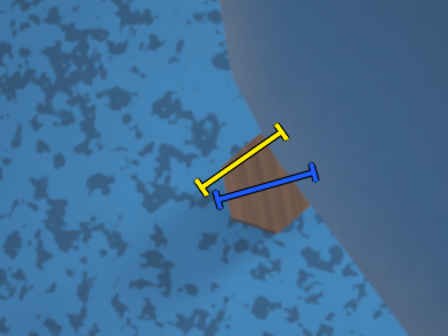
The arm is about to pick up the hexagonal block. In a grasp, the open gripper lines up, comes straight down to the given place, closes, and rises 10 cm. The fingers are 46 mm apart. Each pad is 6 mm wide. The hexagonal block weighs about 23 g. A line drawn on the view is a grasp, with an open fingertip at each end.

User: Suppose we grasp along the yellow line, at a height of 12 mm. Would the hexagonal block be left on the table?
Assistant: Yes.
